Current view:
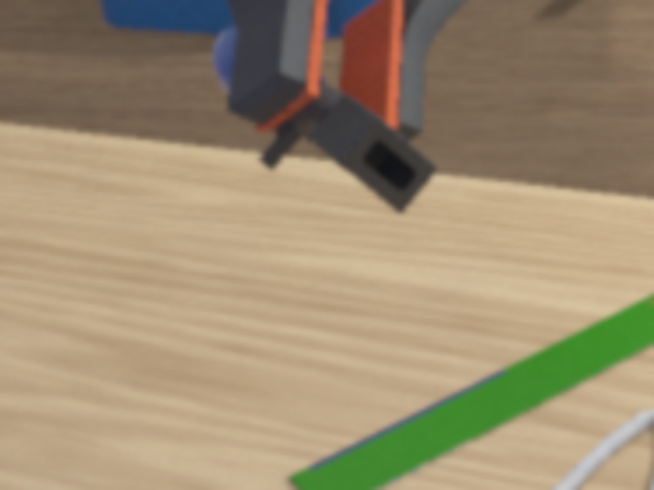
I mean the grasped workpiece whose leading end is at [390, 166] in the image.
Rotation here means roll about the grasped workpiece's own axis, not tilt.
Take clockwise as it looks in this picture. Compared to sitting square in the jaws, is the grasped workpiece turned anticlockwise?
no
